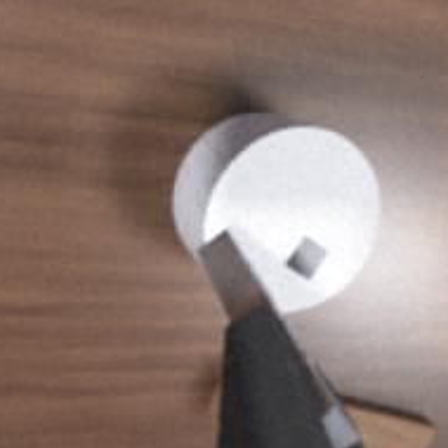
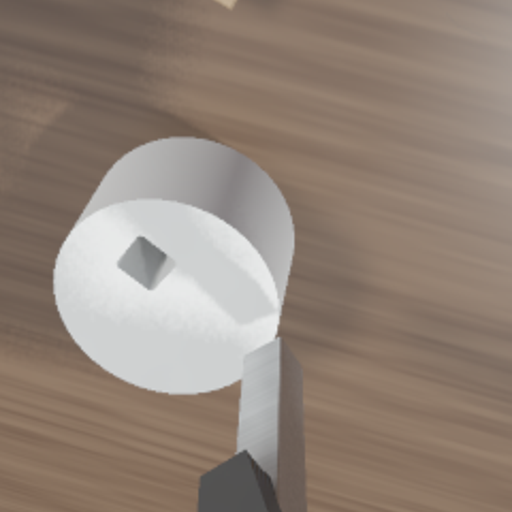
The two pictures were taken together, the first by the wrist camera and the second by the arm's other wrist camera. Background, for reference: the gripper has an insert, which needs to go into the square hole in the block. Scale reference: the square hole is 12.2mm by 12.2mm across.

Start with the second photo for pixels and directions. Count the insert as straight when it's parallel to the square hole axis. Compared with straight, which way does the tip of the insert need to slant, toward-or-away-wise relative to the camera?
Toward the camera
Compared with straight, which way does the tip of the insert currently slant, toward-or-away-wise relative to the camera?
Away from the camera
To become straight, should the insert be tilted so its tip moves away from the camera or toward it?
It should be tilted so its tip moves toward the camera.
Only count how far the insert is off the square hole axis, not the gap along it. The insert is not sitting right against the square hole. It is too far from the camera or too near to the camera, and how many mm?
Too far from the camera, by 3.7 mm.
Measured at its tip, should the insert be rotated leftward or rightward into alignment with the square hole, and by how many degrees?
Rightward, 4°
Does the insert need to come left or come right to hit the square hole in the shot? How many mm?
Left, 37.6 mm
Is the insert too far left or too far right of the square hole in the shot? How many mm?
Right, 37.6 mm
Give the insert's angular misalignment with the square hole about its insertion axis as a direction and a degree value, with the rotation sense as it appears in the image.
clockwise 17 deg
